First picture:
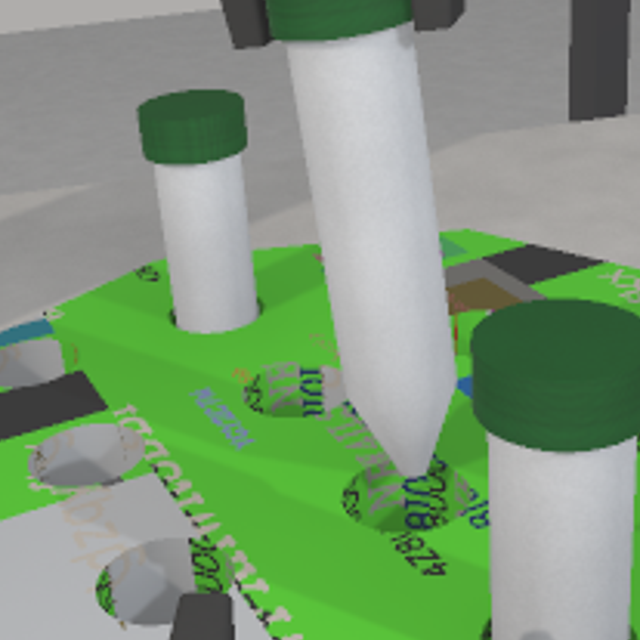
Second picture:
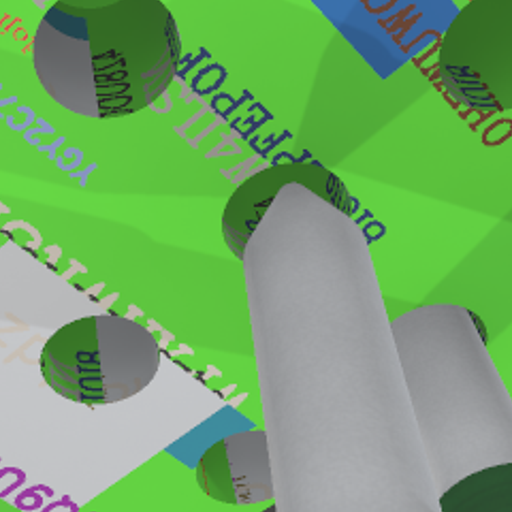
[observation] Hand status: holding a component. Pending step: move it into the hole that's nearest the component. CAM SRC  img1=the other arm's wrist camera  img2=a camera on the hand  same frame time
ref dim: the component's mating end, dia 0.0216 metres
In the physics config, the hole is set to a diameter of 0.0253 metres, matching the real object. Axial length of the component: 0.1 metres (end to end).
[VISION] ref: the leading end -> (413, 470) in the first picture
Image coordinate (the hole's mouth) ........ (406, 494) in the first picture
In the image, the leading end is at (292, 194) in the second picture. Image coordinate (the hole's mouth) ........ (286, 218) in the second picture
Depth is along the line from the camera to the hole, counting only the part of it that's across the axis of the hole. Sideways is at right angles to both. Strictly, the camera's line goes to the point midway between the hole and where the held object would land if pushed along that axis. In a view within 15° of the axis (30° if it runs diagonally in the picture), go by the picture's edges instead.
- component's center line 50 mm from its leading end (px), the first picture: (379, 237)
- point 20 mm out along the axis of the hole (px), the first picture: (401, 406)
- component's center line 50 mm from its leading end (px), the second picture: (329, 377)
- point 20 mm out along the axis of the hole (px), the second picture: (308, 283)
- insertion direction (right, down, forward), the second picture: [-0.09, -0.64, 0.77]
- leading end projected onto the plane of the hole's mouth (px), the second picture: (290, 190)
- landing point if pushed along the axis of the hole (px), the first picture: (414, 476)
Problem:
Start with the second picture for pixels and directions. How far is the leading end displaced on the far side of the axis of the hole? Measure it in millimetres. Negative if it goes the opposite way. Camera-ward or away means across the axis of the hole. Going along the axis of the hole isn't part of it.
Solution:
-6
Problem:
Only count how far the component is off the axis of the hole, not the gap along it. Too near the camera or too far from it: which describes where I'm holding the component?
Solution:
Too near the camera.
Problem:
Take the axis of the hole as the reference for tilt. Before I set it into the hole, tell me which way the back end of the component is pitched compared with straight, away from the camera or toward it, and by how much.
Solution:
Toward the camera by 1.9°
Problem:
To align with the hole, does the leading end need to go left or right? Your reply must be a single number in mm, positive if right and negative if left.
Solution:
-2
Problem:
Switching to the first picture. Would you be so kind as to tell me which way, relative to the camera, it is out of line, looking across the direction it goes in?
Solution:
Away from the camera
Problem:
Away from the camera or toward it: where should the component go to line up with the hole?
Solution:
Toward it
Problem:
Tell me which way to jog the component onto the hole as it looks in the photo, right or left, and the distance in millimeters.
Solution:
Left, 2 millimeters
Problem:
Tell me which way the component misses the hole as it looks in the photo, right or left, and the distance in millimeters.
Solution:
Right, 2 millimeters
